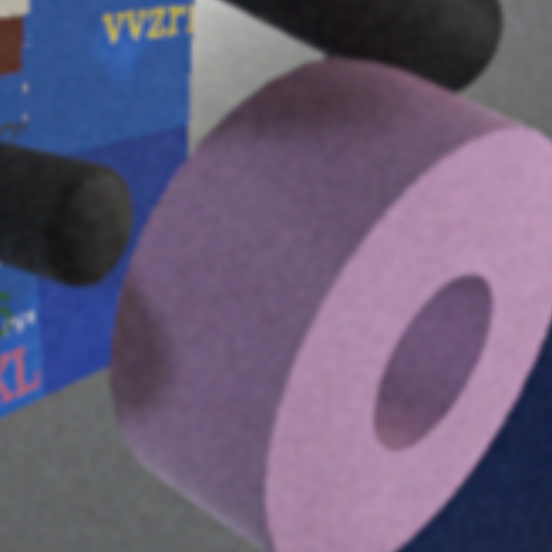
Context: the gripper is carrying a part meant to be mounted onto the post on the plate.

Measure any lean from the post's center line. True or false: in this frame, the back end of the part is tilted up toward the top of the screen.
False
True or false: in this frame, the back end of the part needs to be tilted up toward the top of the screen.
True
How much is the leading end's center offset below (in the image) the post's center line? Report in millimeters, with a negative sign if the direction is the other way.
-0.2
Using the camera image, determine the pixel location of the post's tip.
(96, 228)
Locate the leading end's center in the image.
(283, 276)
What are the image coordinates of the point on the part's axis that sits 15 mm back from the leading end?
(422, 356)
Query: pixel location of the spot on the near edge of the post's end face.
(61, 218)
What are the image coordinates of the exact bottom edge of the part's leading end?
(192, 482)
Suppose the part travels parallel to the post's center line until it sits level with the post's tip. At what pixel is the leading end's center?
(97, 225)
